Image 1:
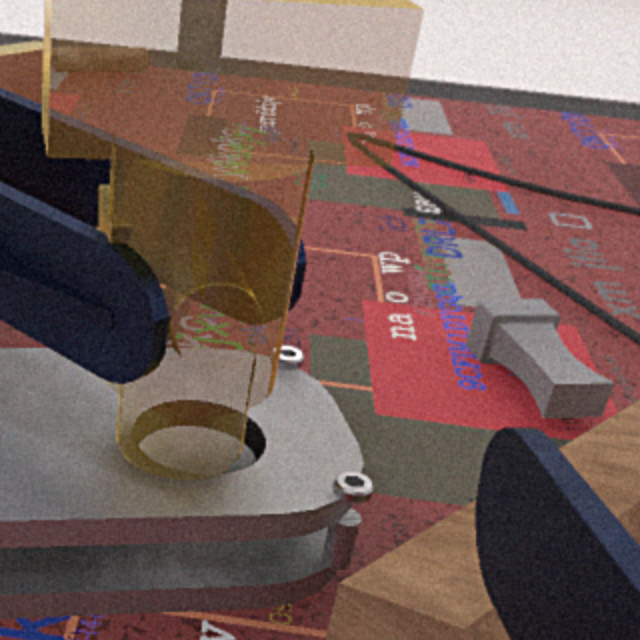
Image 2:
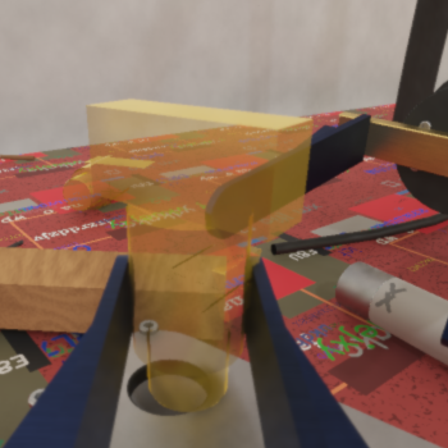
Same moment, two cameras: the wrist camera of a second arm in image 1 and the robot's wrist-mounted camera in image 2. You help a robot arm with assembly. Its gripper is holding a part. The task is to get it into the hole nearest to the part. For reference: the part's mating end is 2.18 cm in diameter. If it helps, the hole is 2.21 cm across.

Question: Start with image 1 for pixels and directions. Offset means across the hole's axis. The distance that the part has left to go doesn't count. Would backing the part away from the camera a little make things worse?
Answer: No
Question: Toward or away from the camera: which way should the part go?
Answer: Away from the camera
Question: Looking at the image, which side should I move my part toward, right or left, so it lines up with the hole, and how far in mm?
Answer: Right, 3 mm
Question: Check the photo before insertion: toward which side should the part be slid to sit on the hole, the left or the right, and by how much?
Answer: The right, 3 mm
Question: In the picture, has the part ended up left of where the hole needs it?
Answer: Yes
